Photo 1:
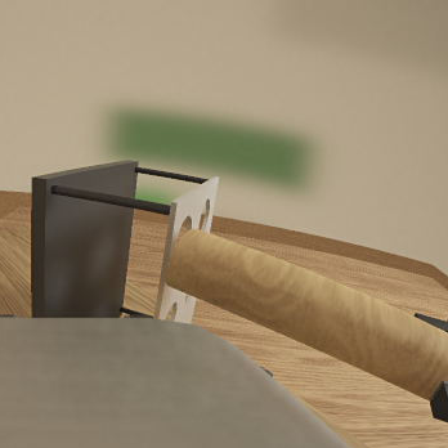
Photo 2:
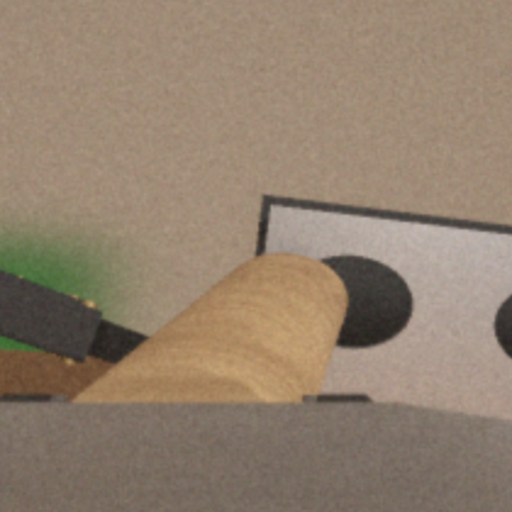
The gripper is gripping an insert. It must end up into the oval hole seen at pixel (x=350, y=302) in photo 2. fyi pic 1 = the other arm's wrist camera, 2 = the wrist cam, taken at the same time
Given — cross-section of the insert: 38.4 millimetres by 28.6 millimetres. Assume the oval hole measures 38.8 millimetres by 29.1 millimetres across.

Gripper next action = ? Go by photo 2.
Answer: Tilt the insert's tail end 9° right and 2° up in the image, pivoting on its tip. Roll it 7° clockwise, as seen from its tail end. Shift the insert 20.8 mm right and 1.5 mm down in the image. Then slide it straight in.
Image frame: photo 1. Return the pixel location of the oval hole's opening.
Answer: (183, 241)
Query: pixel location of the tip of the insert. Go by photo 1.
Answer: (183, 257)
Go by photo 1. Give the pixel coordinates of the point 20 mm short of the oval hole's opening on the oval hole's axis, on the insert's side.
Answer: (218, 250)
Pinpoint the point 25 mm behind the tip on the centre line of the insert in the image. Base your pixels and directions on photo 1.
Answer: (230, 275)
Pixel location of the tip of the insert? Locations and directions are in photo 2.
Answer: (283, 300)
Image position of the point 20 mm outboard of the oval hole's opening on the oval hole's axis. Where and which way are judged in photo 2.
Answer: (358, 312)
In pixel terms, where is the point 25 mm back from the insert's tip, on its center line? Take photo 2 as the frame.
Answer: (272, 315)
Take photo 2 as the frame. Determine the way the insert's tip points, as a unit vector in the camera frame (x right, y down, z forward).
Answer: [0.16, -0.19, 0.97]
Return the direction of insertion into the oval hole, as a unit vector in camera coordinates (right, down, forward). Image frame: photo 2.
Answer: [0.00, -0.15, 0.99]
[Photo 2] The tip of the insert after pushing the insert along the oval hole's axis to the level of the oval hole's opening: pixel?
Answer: (282, 297)
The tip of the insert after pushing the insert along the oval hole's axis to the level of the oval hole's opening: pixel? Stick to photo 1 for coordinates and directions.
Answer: (172, 254)
